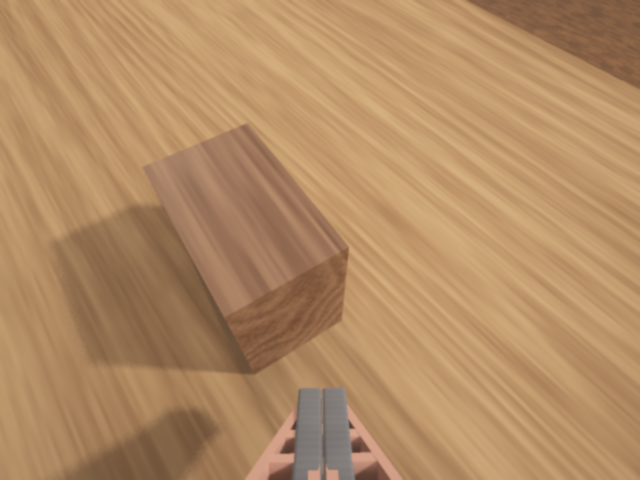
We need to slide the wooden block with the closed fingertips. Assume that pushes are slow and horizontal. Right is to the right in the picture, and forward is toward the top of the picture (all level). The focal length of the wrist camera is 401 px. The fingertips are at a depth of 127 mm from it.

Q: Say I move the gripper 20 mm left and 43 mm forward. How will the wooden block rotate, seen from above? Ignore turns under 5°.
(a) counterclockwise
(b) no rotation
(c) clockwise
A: b

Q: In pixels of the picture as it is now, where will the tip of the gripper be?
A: (269, 283)

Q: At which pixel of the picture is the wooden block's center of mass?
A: (251, 251)

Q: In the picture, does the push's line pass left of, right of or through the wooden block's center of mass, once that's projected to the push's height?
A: Through it

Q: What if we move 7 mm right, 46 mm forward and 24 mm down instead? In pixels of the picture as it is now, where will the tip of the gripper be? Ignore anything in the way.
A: (338, 300)

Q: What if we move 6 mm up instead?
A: (322, 399)

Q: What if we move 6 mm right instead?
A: (342, 403)

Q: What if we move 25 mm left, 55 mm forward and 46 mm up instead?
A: (236, 174)

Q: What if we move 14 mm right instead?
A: (367, 403)
